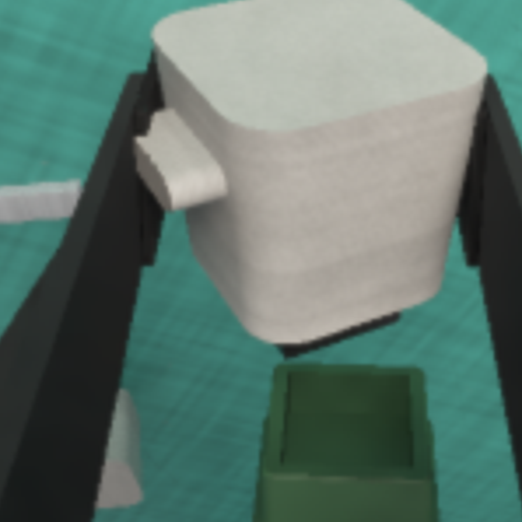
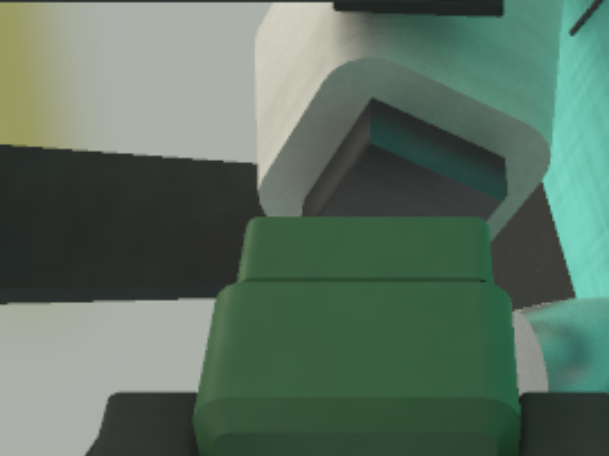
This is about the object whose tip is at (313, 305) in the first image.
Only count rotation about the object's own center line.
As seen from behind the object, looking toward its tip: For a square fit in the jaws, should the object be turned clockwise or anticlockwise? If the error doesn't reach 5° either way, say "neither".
clockwise
